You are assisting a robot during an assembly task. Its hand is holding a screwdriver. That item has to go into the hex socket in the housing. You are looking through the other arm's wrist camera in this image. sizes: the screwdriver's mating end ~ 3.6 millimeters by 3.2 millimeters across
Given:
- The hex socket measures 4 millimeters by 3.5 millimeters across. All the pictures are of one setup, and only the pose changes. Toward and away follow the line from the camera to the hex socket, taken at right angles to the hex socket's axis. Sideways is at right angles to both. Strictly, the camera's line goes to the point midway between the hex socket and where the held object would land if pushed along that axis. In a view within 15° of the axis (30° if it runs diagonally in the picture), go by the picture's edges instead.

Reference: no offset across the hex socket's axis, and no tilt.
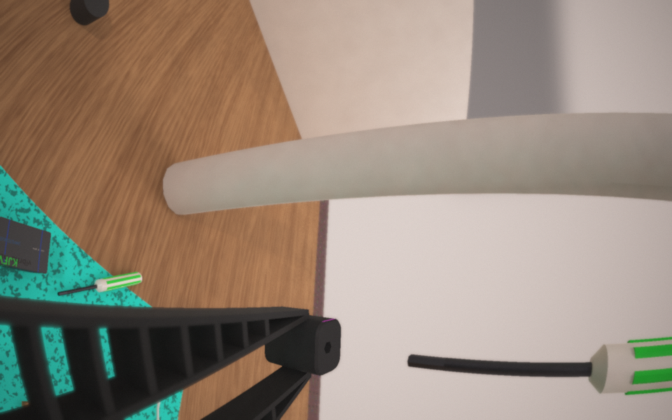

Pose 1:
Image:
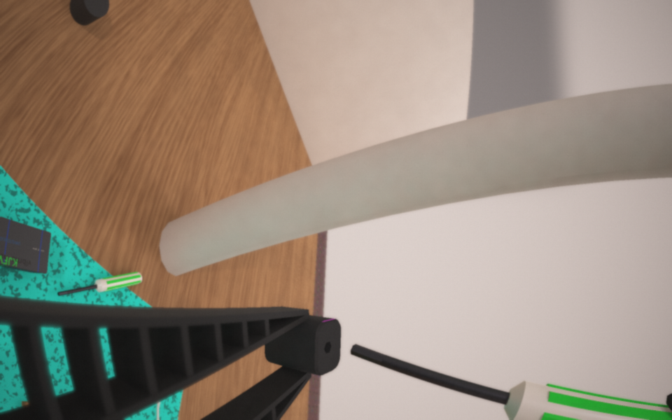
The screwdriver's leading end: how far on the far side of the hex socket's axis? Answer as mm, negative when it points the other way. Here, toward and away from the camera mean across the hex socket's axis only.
3

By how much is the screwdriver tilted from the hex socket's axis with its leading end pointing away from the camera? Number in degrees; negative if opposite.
-9

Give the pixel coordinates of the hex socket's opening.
(327, 347)

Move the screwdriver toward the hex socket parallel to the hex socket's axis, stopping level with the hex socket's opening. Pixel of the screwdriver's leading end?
(333, 345)

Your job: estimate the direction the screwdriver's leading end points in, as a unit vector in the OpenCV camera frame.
[-0.87, -0.20, 0.46]

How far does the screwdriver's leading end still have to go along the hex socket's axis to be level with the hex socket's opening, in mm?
7 mm

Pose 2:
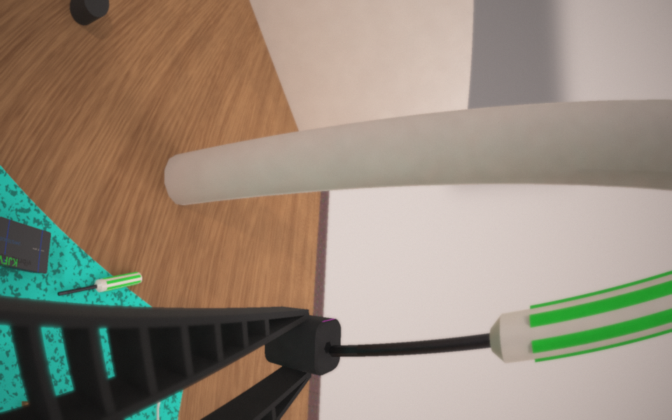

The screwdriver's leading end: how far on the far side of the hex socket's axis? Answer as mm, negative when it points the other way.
1

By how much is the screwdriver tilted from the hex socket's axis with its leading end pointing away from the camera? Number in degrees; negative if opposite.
7

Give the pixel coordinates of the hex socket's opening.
(327, 347)

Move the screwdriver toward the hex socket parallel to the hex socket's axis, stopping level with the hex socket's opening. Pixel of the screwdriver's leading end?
(329, 350)

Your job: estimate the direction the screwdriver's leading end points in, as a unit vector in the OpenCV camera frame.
[-0.80, 0.24, 0.54]

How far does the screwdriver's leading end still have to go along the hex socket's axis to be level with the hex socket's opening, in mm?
1 mm

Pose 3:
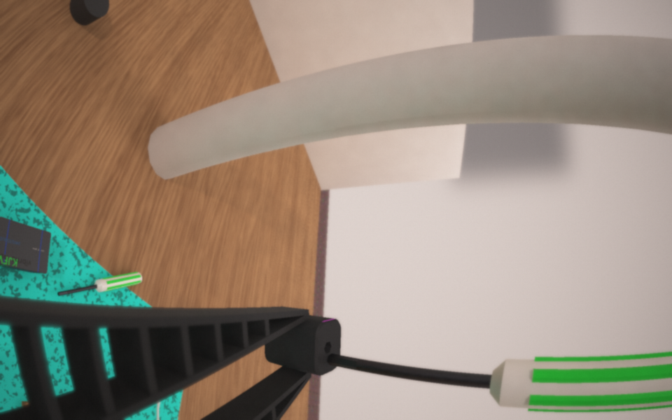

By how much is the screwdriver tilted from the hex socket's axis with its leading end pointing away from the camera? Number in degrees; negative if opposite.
2

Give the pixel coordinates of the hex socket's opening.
(327, 347)

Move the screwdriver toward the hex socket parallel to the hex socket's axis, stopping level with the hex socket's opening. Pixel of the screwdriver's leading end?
(327, 358)

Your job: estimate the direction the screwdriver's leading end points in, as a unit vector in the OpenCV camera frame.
[-0.83, 0.06, 0.55]

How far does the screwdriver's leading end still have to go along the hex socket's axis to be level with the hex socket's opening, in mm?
1 mm

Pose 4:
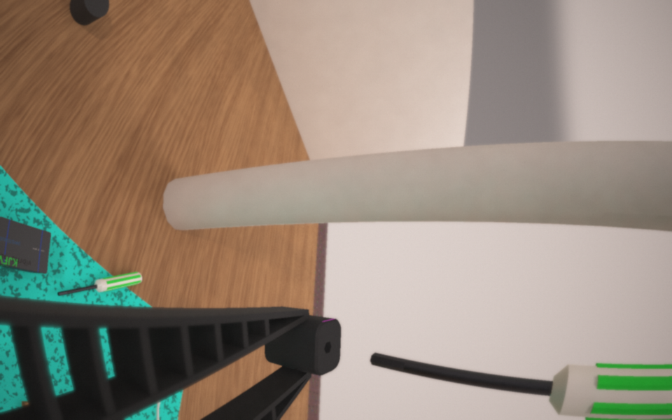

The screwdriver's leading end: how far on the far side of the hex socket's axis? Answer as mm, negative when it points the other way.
-2

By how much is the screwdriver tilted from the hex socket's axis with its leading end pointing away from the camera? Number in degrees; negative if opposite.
2

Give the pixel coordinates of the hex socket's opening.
(327, 347)

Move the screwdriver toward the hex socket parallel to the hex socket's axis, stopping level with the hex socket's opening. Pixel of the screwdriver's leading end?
(324, 349)

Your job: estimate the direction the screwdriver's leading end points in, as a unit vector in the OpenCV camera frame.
[-0.82, -0.01, 0.57]

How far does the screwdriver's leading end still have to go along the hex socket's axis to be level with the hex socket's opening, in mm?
16 mm
